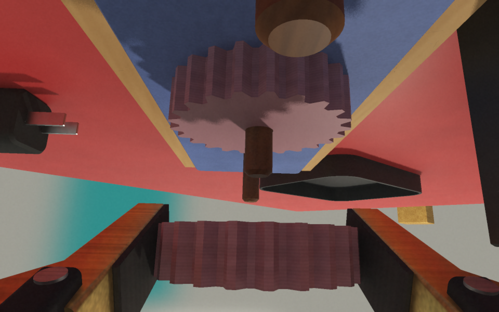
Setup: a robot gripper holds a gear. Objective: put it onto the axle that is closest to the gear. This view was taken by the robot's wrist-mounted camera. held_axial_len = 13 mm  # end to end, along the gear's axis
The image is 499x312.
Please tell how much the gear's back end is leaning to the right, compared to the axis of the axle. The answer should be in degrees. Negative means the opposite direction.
0

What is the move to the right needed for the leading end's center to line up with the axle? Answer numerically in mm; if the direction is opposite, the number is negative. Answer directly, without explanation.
0.0
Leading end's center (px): (257, 226)
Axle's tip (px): (258, 176)
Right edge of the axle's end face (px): (268, 176)
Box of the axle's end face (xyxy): [248, 174, 268, 177]
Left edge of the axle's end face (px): (248, 175)
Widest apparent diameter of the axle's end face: 20 px
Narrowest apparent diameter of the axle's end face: 4 px
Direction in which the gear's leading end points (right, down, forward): [0.02, -0.97, 0.25]
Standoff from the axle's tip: 14.4 mm
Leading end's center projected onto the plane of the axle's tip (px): (258, 176)
